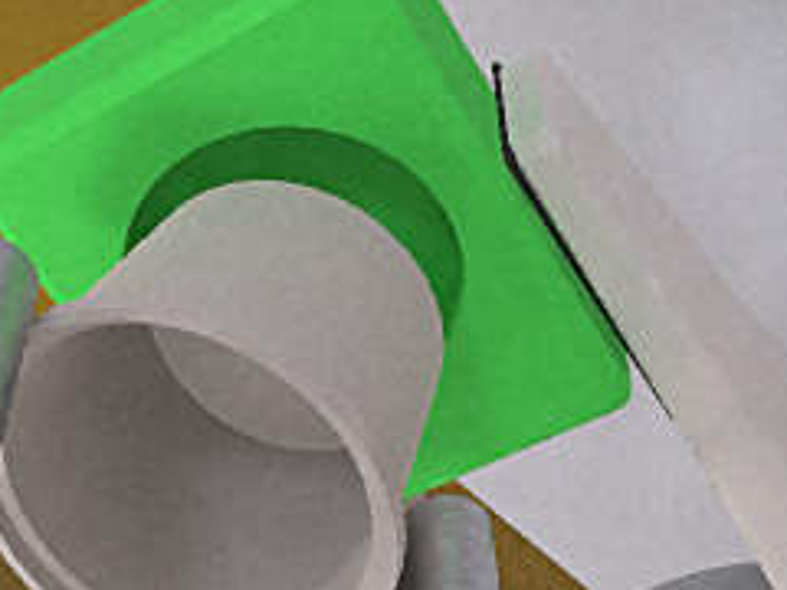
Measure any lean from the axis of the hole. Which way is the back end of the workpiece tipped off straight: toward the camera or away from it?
The back end is tipped away from the camera.
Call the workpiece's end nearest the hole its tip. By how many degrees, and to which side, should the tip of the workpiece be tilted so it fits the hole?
14.6° to the left
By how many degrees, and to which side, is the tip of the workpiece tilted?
14.6° to the right
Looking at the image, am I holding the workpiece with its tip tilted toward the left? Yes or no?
No
